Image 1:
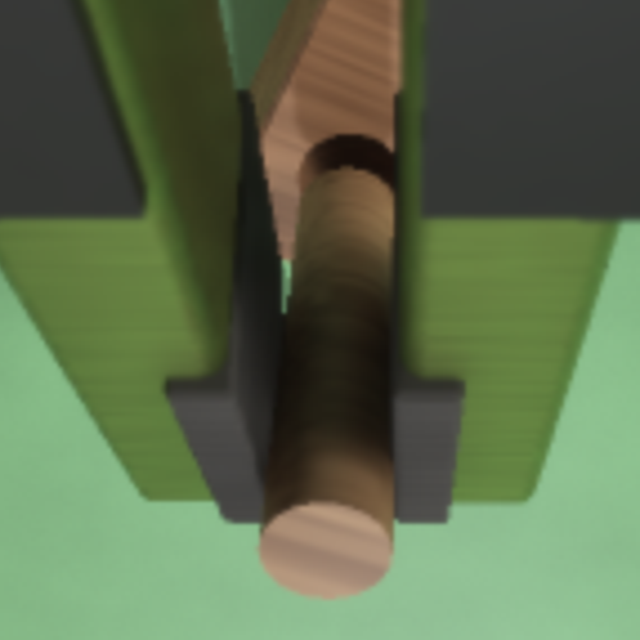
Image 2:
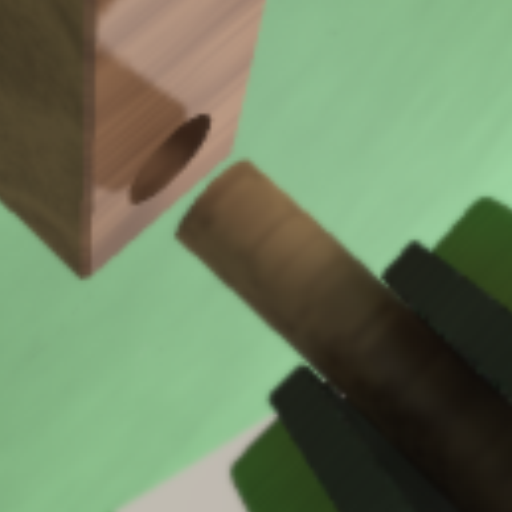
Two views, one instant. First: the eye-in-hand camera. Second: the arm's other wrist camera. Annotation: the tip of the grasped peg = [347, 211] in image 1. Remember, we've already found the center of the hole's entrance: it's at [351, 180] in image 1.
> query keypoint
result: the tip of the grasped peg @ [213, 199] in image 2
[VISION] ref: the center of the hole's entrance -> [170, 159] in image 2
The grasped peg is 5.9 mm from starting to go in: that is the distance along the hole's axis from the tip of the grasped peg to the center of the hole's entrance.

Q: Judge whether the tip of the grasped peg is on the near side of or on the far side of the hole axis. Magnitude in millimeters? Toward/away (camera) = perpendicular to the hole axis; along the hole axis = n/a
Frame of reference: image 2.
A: far side, 0.5 mm
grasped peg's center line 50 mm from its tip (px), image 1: [326, 533]
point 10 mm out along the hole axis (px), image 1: [347, 227]
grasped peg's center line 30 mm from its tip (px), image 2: [433, 407]
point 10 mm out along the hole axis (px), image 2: [242, 224]
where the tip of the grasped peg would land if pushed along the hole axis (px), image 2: [170, 161]
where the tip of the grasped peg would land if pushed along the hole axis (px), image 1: [349, 184]
